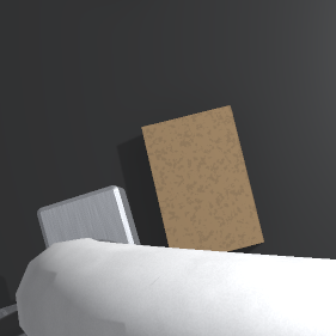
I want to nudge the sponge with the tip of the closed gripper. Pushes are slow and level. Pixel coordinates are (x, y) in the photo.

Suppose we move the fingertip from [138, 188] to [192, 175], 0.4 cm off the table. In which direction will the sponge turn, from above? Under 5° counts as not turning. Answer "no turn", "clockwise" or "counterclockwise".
clockwise
